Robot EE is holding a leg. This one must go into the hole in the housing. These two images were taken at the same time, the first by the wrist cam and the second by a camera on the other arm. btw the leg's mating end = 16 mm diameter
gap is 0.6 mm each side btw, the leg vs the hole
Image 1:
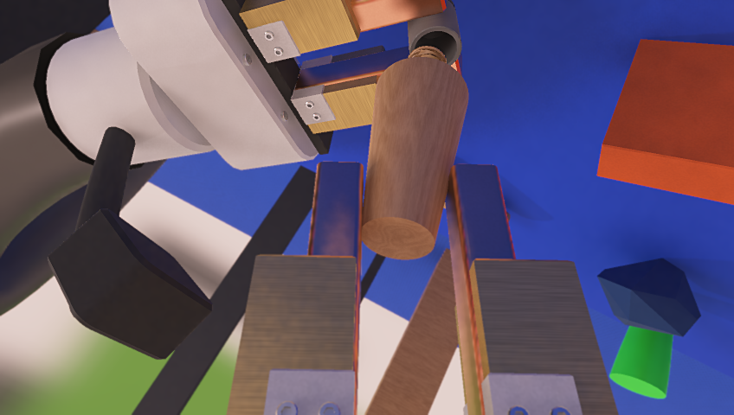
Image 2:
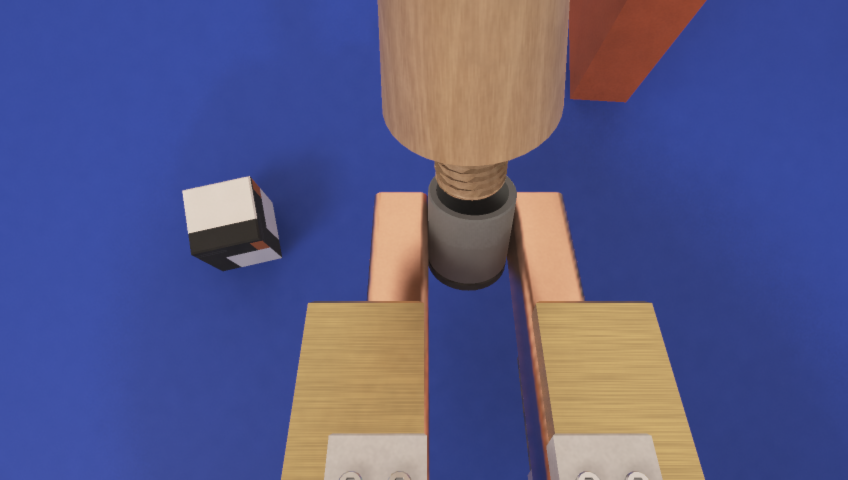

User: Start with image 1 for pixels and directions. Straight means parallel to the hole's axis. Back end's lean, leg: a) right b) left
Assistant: b
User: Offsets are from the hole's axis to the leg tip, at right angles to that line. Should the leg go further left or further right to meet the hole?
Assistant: right
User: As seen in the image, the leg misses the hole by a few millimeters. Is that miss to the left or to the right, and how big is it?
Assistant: To the left, 3.8 mm
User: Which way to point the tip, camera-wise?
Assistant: Toward the camera.
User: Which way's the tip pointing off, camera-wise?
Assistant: Away from the camera.
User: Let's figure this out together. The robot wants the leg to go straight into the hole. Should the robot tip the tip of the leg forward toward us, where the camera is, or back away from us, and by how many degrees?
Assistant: Forward toward us, 3 degrees.
